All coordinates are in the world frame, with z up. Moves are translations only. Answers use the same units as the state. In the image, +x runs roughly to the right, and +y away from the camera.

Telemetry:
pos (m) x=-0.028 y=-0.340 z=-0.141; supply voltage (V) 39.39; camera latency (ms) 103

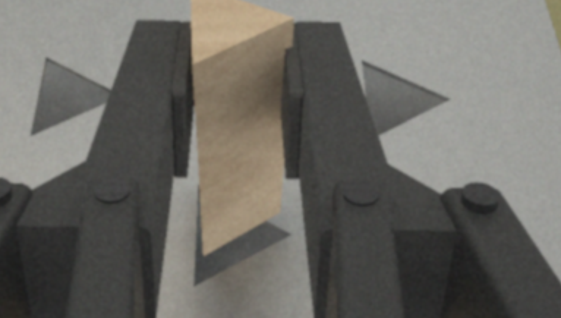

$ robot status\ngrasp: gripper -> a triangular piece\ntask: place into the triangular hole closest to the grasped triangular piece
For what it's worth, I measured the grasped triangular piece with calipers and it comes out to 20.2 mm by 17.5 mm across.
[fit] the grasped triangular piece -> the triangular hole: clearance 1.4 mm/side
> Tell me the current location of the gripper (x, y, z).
x=-0.028 y=-0.340 z=-0.141
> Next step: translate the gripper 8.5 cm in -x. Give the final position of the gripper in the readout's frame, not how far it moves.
x=-0.113 y=-0.340 z=-0.141
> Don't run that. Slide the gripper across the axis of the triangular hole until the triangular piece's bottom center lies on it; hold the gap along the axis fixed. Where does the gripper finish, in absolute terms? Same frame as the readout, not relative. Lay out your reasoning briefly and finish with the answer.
Now at x=-0.028 y=-0.340 z=-0.141
Move by x=0.000 y=-0.003 z=0.000
x: -0.028 + 0.000 = -0.028
y: -0.340 - 0.003 = -0.343
z: -0.141 + 0.000 = -0.141
Answer: x=-0.028 y=-0.343 z=-0.141
